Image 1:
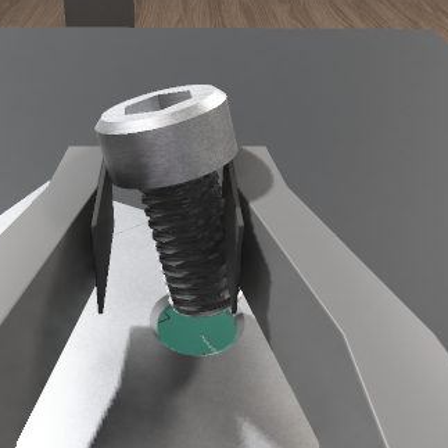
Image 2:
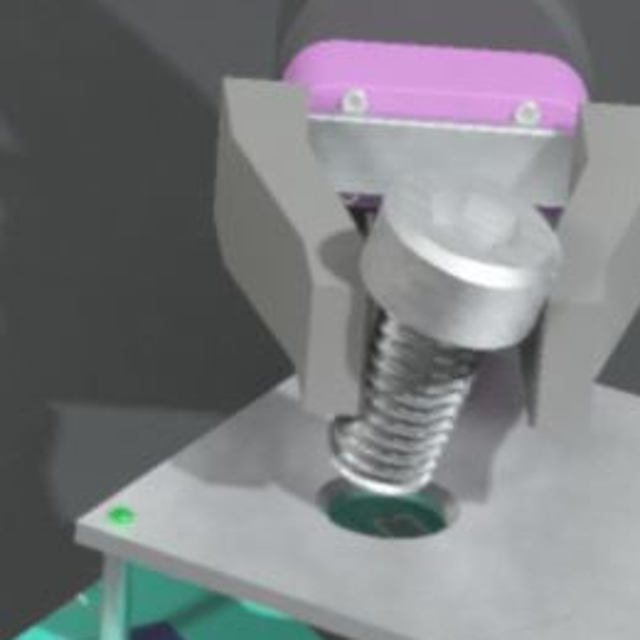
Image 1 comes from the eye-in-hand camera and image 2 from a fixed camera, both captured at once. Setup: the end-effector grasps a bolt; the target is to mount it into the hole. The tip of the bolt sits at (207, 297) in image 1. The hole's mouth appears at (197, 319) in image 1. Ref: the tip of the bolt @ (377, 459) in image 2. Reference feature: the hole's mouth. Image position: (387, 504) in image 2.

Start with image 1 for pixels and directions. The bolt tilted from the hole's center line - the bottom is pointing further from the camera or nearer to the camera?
Nearer
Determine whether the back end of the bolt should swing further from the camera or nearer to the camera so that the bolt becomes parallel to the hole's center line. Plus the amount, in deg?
Nearer, 10 deg
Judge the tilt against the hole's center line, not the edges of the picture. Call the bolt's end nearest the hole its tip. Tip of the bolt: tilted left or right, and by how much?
Right by 15°
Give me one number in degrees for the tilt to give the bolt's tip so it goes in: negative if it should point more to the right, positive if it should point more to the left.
+15°
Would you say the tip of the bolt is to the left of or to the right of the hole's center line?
Right
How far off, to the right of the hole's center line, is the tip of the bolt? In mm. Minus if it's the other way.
2.5
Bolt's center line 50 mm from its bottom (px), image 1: (160, 113)
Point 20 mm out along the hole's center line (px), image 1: (199, 260)
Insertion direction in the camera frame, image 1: [0.00, 0.85, 0.53]
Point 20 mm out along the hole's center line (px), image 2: (396, 400)
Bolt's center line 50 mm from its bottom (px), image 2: (471, 231)
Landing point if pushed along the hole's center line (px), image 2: (373, 502)
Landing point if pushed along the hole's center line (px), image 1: (206, 320)
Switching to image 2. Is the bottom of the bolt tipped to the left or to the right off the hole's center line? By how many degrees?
Left, 14 deg
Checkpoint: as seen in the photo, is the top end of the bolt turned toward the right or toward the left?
right
